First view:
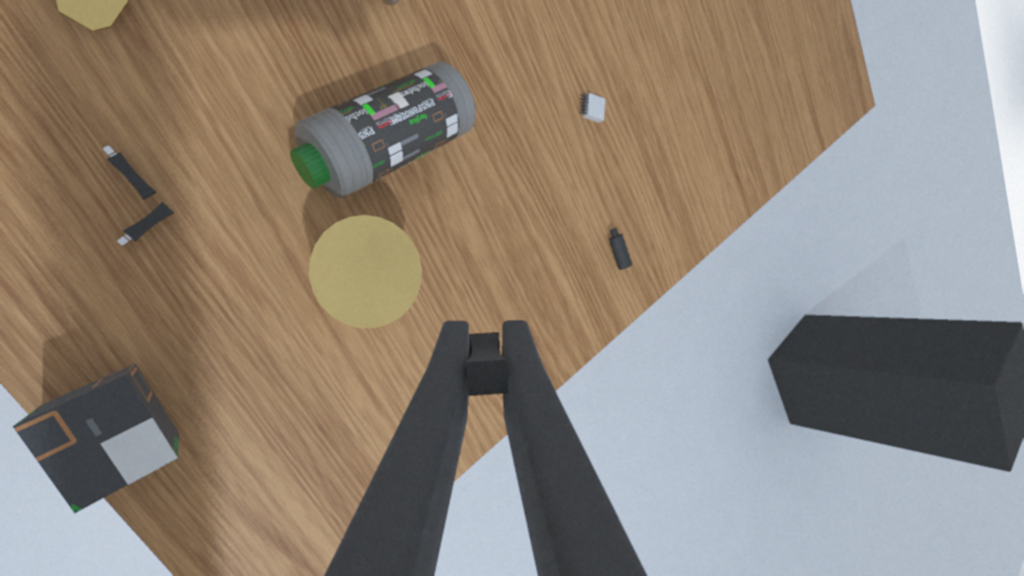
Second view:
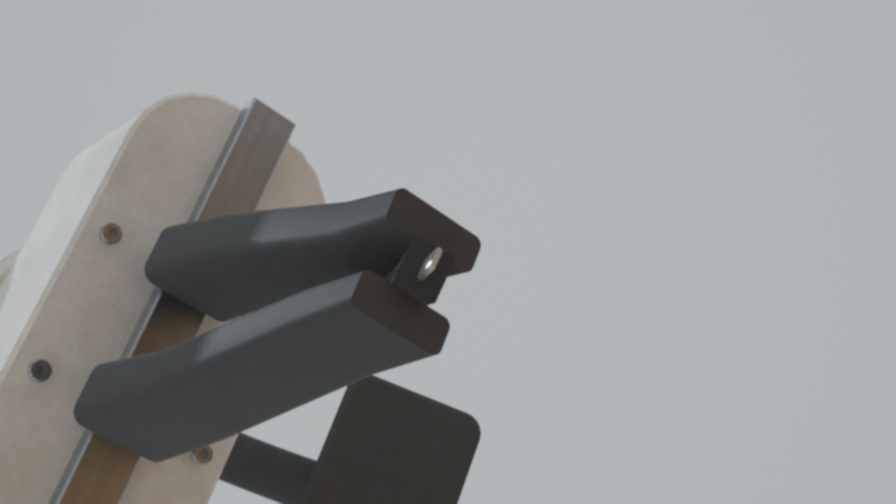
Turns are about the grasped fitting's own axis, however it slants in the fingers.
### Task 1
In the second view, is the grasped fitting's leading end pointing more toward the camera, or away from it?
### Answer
Toward
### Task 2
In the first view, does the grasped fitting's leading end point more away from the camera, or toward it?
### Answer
Away
